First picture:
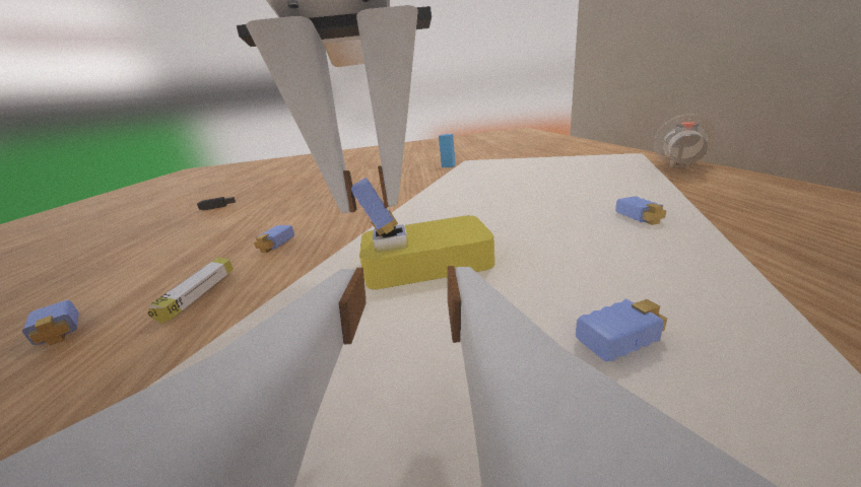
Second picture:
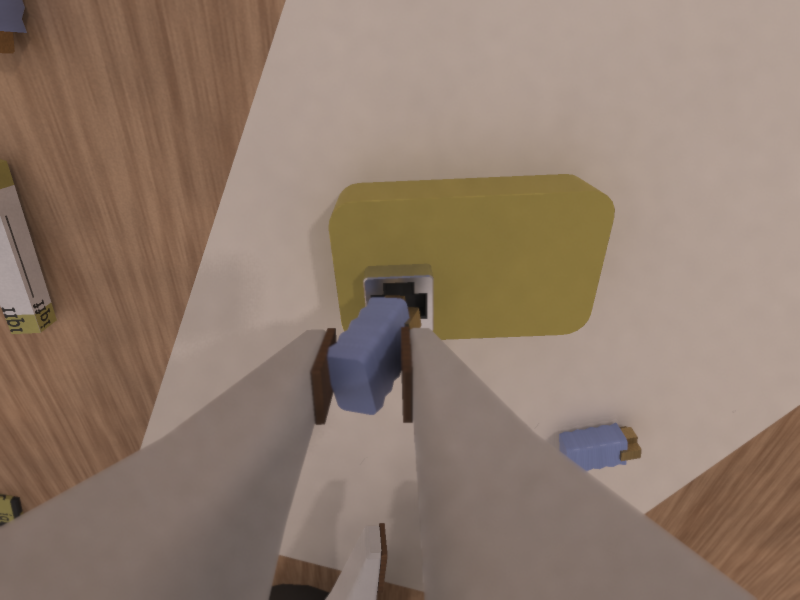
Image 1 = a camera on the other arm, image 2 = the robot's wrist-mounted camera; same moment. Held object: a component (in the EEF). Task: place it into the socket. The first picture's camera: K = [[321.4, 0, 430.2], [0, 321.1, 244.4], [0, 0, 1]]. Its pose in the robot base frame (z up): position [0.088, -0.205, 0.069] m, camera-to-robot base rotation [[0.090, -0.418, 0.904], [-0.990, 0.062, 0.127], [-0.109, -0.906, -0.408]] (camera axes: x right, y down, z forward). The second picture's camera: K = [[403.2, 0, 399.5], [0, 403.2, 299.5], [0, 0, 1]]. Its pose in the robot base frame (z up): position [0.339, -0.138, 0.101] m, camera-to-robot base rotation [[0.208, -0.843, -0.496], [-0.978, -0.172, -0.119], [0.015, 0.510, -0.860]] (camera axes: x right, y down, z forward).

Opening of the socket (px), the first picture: [389, 231]
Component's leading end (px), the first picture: [388, 228]
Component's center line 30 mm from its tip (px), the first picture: [362, 188]
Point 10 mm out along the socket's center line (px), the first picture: [386, 217]
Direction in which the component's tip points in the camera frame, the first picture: [0.47, 0.77, 0.43]
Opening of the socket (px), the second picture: [399, 307]
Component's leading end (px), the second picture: [399, 314]
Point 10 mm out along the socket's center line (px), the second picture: [400, 325]
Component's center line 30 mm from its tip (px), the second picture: [355, 378]
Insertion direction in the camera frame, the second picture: [-0.01, -0.51, 0.86]
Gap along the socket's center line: 0.003 m
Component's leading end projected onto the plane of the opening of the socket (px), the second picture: [399, 309]
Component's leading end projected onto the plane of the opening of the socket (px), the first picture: [389, 232]
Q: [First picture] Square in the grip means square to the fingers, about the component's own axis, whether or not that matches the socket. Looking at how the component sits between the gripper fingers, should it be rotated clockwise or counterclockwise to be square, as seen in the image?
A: Clockwise
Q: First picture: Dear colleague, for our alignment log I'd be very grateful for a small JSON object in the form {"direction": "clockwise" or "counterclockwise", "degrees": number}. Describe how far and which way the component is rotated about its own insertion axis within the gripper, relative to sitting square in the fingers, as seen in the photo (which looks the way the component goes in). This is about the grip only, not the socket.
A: {"direction": "counterclockwise", "degrees": 10}
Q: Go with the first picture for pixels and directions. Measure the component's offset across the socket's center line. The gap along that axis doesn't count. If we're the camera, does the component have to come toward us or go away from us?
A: away from us
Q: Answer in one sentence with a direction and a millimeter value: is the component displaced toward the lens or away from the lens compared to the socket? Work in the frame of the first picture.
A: It is displaced 1 mm toward the lens.
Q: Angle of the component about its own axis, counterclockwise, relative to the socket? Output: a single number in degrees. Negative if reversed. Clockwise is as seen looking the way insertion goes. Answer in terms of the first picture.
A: 8
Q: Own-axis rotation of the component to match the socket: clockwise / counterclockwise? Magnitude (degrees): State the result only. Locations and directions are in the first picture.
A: Clockwise, 8°
